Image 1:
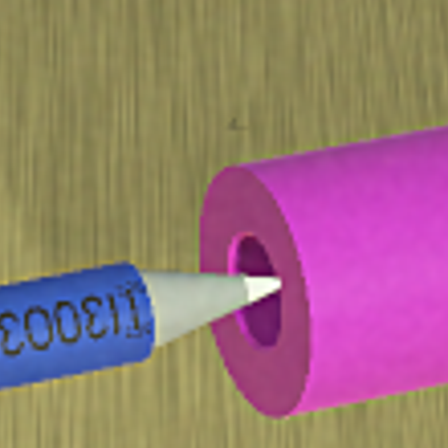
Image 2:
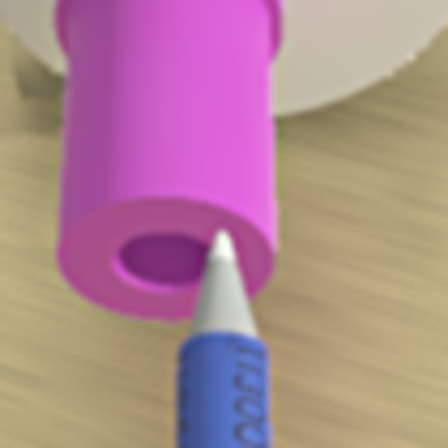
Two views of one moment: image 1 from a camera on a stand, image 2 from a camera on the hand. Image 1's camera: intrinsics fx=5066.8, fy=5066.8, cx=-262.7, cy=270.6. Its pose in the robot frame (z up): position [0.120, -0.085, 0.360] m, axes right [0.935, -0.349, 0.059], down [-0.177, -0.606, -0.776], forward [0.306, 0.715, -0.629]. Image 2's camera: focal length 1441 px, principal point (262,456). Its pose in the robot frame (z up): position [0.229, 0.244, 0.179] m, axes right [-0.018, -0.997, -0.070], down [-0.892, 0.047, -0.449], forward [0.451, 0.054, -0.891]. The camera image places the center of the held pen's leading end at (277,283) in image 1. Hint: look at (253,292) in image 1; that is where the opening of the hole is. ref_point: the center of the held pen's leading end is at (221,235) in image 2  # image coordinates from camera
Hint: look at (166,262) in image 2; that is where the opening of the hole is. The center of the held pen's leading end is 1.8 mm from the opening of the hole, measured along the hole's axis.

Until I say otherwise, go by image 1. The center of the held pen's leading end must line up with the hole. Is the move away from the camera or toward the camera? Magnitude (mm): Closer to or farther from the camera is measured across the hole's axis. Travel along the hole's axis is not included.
away, 10.4 mm
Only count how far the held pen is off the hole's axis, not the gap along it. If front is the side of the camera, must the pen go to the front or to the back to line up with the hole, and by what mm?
To the back, 10.4 mm.
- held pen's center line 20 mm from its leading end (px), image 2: (222,388)
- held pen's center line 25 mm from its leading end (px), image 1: (48,328)
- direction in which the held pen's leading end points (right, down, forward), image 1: [0.94, -0.18, 0.31]
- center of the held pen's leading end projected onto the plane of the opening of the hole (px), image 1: (293,280)
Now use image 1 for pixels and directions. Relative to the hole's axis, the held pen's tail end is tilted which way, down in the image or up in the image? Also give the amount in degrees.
0 deg
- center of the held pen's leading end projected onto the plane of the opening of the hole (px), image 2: (221,222)
